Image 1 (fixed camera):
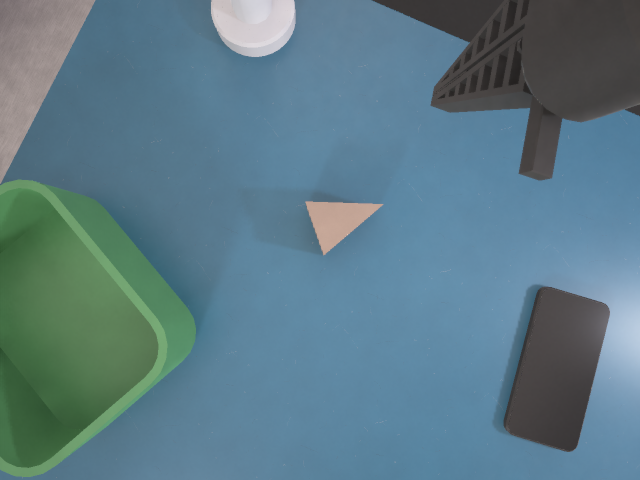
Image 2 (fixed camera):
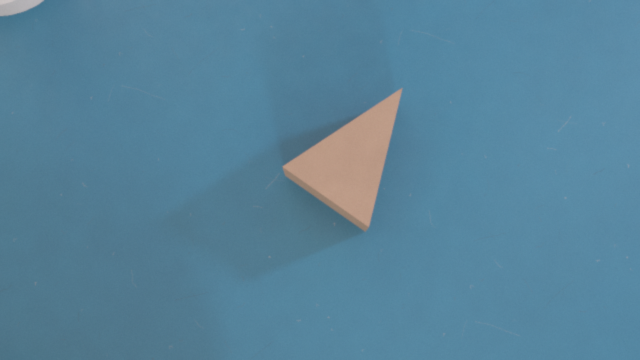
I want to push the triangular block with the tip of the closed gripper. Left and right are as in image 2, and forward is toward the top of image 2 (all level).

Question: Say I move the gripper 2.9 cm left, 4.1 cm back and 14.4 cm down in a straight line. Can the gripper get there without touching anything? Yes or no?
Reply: Yes
